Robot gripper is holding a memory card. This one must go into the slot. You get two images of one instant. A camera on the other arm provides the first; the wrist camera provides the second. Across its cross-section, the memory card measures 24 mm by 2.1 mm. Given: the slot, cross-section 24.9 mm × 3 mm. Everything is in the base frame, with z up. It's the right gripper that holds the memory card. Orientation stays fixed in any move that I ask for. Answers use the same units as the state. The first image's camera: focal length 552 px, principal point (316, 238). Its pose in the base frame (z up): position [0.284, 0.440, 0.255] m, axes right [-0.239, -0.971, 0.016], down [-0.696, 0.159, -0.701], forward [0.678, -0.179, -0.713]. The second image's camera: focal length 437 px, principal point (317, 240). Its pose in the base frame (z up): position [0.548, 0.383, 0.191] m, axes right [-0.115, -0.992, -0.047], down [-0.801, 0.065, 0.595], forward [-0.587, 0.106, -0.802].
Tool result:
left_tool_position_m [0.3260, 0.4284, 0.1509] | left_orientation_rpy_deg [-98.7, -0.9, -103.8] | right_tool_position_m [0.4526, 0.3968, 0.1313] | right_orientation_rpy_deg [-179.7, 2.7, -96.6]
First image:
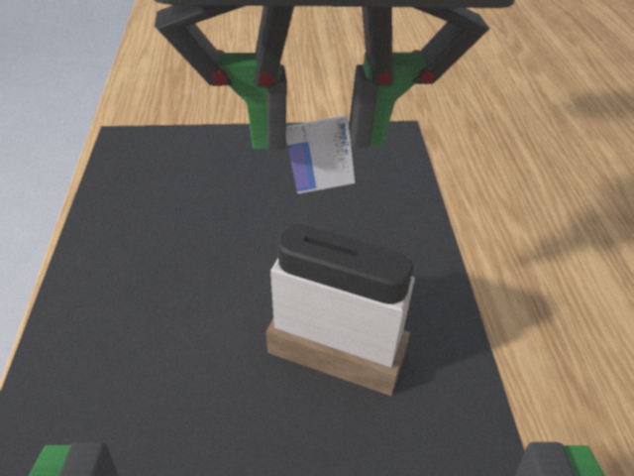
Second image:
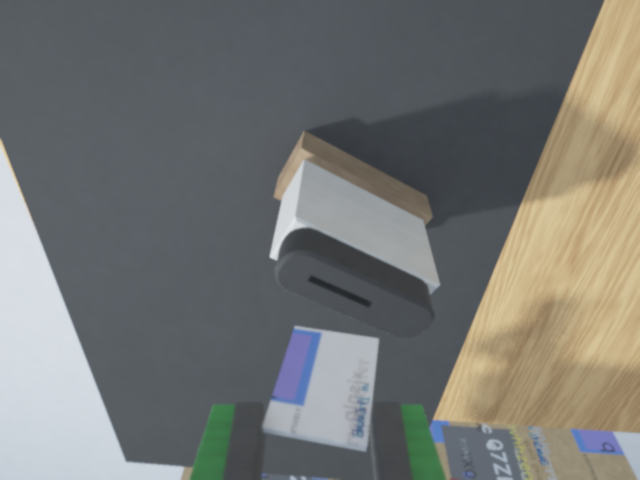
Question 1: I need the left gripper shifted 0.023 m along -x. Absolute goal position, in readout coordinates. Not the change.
[0.3030, 0.4284, 0.1509]
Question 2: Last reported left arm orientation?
[-98.7, -0.9, -103.8]
